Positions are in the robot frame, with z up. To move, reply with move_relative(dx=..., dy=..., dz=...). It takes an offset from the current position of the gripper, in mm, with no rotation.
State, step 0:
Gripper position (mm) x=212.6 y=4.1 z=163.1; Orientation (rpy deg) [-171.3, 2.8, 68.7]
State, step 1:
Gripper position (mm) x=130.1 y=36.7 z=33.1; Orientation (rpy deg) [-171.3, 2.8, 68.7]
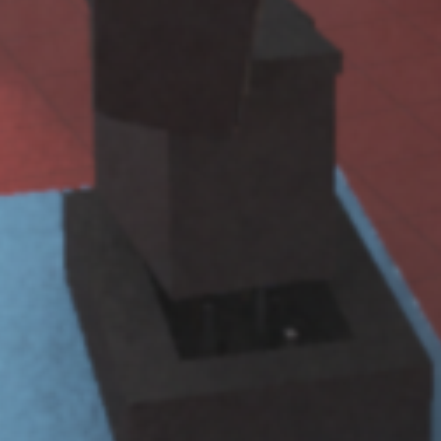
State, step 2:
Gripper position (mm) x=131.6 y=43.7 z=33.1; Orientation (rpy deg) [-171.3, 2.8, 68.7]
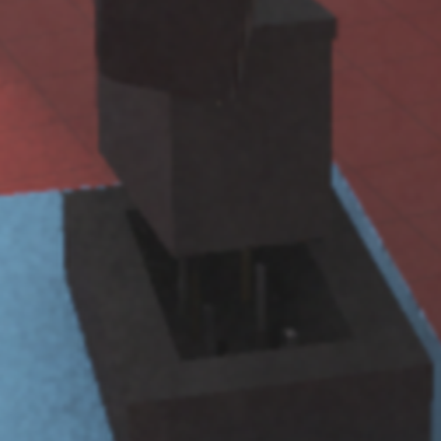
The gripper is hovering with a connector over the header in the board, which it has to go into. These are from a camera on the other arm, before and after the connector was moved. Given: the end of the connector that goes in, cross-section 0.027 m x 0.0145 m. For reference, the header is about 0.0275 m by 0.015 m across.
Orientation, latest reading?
[-171.3, 2.8, 68.7]
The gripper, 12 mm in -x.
move_relative(dx=-12.0, dy=0.0, dz=0.0)
